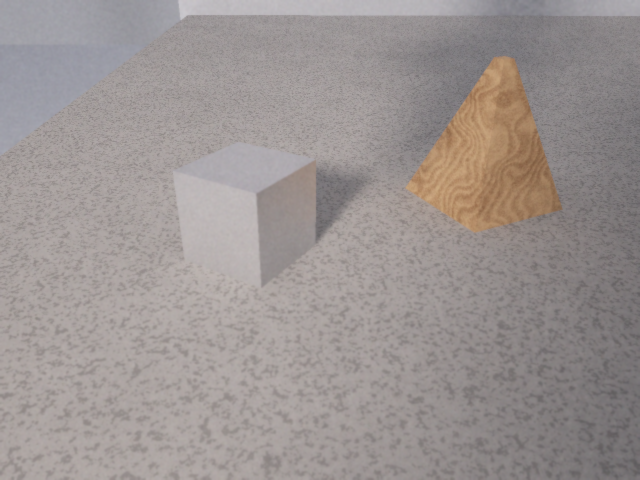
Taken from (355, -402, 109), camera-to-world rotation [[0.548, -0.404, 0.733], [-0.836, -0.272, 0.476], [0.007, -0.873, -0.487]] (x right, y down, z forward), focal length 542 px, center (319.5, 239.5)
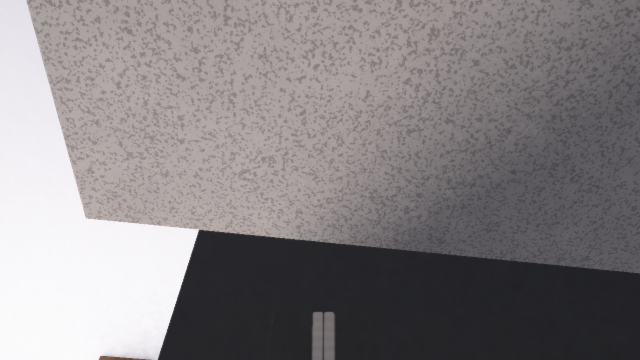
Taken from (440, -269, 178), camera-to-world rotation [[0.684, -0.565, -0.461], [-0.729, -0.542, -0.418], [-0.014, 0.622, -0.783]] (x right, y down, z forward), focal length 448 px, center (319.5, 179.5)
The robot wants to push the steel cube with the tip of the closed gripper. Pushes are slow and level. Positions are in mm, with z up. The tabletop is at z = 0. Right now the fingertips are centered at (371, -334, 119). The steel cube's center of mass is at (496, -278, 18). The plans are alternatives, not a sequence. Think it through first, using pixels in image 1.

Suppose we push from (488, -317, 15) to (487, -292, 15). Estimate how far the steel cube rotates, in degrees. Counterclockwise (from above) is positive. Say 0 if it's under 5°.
Center of mass: (249, 210)
Path: (323, 256) to (263, 236)
Looking along the push, its line passes 9 mm left of the center of mass.
Pushing on the left turns it clockwise.
Answer: -28

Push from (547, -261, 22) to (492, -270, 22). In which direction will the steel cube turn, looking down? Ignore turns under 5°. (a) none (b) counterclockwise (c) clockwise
Center of mass: (249, 210)
Path: (291, 153) to (224, 199)
Looking along the push, its line passes 9 mm right of the center of mass.
Pushing on the right turns it counterclockwise.
Answer: b

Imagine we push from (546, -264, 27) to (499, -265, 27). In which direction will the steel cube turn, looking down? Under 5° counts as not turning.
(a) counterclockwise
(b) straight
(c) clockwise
Center of mass: (249, 210)
Path: (294, 145) to (227, 179)
Looking along the push, its line passes 13 mm right of the center of mass.
Pushing on the right turns it counterclockwise.
Answer: a

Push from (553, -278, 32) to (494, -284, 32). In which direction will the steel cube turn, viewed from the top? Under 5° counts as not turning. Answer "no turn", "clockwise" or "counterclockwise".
Center of mass: (249, 210)
Path: (329, 136) to (255, 182)
Looking along the push, its line passes 5 mm left of the center of mass.
Pushing on the left turns it clockwise.
Answer: clockwise

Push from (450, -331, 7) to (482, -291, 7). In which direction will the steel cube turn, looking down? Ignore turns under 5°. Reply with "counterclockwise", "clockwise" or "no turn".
Center of mass: (249, 210)
Path: (291, 351) to (253, 262)
Looking along the push, its line passes 3 mm left of the center of mass.
That leaves almost no lever to turn it.
Answer: no turn
